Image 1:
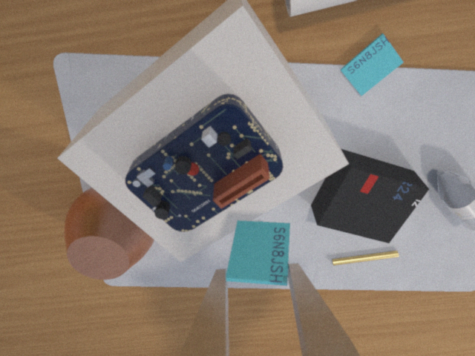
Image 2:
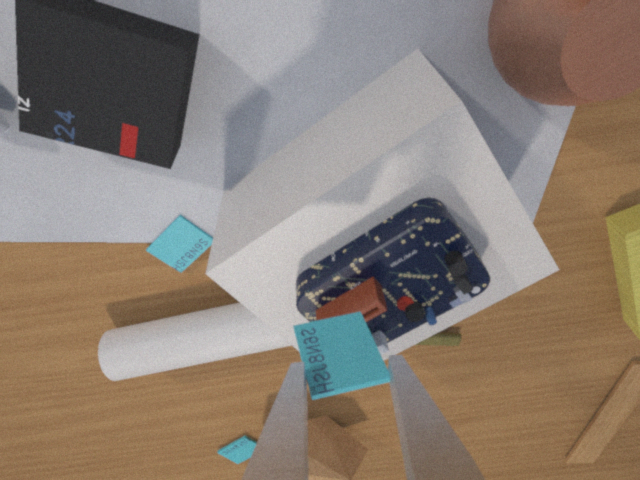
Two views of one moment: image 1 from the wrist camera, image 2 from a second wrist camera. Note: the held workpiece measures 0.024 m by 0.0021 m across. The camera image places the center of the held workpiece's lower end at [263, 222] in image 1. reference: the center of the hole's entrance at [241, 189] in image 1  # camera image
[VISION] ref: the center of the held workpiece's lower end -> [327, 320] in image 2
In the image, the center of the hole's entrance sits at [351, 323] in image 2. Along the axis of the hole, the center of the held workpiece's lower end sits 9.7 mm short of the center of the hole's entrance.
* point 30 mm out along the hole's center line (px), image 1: [242, 233]
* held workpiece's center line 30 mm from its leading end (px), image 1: [256, 277]
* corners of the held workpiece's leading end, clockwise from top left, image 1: [237, 220], [290, 222], [290, 225], [237, 223]
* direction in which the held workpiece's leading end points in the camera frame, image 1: [0.14, -0.62, 0.77]
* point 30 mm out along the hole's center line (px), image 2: [361, 389]
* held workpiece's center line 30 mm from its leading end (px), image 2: [350, 383]
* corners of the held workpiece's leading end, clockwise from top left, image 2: [293, 325], [360, 311], [360, 315], [293, 329]
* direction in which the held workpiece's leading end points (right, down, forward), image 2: [-0.22, -0.49, 0.85]
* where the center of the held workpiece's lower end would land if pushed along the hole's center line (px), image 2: [325, 301]
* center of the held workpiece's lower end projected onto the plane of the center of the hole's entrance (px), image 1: [262, 209]

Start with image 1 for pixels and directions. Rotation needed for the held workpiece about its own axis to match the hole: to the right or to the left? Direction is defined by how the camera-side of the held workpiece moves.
left

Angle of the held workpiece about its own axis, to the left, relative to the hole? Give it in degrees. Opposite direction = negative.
-32.9

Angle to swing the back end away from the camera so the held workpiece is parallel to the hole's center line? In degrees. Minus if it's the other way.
-5.4

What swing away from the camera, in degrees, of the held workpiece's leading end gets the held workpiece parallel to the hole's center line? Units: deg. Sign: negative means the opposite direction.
5.4

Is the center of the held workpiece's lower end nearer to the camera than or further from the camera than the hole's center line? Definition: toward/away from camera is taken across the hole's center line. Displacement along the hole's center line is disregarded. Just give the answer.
further

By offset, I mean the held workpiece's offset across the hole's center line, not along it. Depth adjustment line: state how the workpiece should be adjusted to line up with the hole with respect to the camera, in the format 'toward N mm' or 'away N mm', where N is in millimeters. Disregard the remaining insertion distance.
toward 13 mm

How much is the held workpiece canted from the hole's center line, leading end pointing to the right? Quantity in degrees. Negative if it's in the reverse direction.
9.7

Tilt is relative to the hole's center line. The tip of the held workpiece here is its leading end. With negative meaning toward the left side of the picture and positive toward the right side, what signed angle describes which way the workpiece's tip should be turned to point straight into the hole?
-9.7°

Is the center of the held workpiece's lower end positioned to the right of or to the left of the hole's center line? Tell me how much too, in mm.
right, 9 mm

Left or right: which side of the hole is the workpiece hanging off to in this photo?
right
